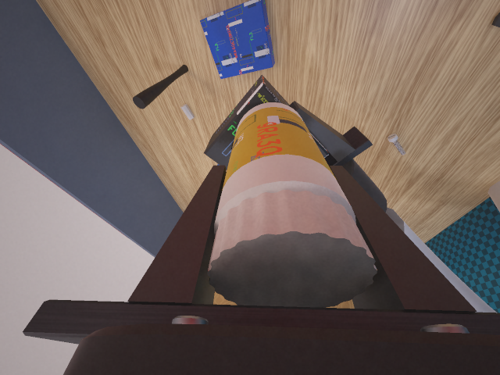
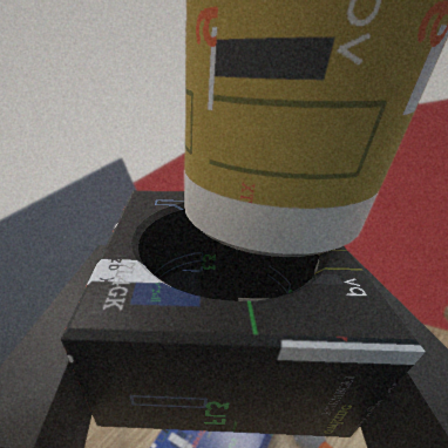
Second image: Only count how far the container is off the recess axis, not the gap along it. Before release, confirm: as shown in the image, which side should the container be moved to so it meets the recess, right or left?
Left
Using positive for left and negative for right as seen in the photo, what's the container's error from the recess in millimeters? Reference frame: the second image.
-8.9 mm
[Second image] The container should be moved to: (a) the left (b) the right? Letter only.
a
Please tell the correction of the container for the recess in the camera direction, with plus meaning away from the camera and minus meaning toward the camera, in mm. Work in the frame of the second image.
-8.7 mm
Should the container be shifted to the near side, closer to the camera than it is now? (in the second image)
Yes
